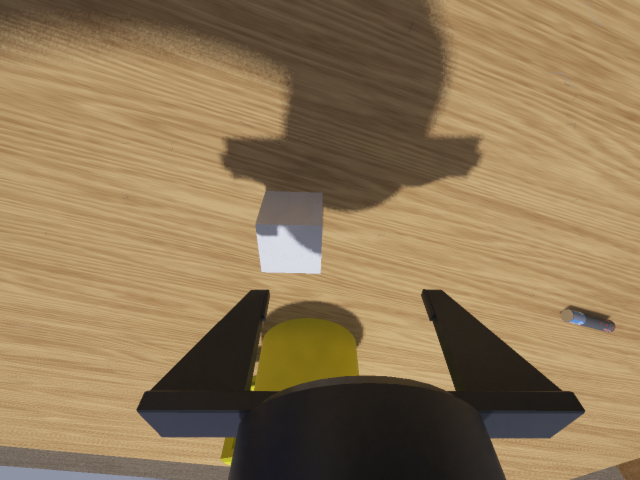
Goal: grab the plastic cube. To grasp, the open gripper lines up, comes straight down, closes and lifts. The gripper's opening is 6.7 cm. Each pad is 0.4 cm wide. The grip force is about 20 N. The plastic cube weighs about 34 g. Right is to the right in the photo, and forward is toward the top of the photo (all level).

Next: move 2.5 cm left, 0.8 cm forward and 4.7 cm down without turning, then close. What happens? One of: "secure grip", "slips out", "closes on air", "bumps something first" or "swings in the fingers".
secure grip
